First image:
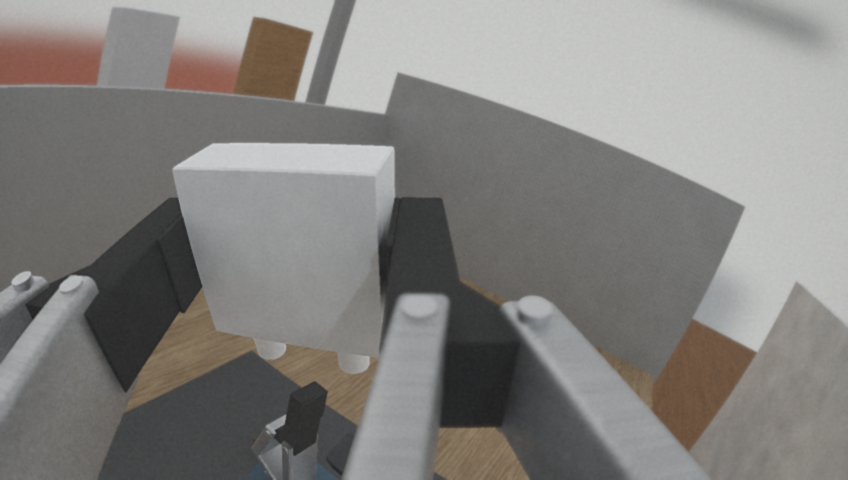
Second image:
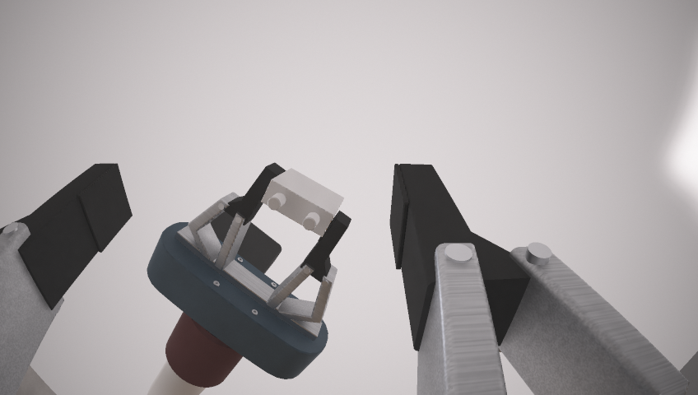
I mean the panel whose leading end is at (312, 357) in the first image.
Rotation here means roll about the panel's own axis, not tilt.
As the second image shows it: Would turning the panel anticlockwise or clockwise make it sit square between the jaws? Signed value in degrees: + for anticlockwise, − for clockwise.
-7

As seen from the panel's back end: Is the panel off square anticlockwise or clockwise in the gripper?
clockwise

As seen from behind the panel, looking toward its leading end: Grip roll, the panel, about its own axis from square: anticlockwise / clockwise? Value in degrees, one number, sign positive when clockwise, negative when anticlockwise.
7

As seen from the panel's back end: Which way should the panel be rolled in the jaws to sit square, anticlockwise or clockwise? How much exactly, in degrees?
anticlockwise, 7°
